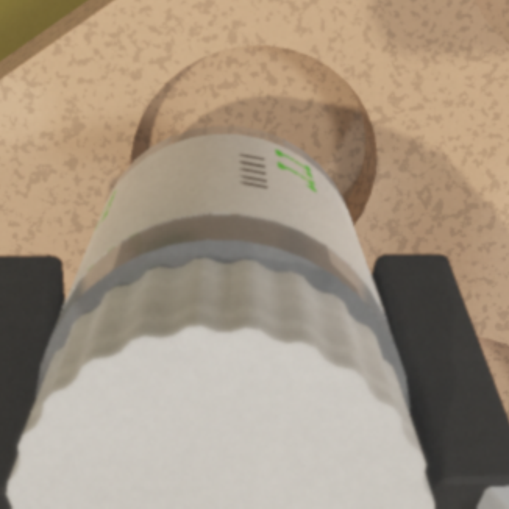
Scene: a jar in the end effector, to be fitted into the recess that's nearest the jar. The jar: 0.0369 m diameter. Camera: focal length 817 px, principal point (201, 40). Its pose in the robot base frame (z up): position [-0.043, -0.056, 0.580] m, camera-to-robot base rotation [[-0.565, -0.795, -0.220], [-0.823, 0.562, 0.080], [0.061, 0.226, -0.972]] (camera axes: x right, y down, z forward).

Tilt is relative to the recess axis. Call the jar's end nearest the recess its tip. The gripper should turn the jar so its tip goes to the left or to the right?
So the tip goes to the left.
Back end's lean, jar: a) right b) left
b
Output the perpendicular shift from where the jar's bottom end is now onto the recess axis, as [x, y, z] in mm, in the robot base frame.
[2.3, -8.6, 0.0]
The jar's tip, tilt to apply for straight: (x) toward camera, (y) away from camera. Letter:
x
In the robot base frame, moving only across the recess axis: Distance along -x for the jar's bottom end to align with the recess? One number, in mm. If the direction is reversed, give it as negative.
-2.3
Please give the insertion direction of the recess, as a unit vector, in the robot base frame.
[0.00, 0.00, -1.00]
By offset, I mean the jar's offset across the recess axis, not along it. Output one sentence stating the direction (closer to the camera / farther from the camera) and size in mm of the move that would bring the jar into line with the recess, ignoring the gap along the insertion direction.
Move it 5.1 mm closer to the camera.
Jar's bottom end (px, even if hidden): (225, 242)
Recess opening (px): (254, 166)
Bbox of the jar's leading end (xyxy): [114, 135, 337, 343]
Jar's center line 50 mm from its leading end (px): (219, 485)
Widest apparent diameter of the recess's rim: 248 px
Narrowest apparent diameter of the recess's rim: 230 px
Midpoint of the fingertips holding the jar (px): (217, 297)
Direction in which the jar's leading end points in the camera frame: [0.04, -0.18, 0.98]
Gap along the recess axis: 12.7 mm
